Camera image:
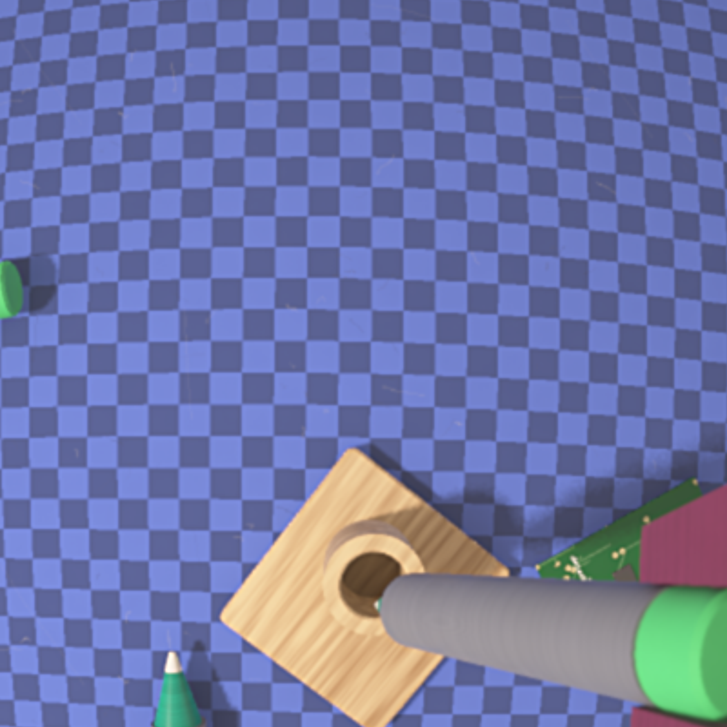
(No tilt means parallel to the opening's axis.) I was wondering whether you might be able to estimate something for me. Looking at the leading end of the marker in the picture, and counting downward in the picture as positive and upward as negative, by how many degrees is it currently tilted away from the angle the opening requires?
+9°
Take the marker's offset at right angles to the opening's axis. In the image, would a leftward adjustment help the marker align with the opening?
Yes
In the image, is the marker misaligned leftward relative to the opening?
No
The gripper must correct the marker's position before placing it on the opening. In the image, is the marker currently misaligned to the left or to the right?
To the right
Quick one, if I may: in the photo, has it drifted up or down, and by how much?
Down, 4.0 mm
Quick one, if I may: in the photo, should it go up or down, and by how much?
Up, 4.0 mm
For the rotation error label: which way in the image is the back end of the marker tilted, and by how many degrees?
Right, 18°
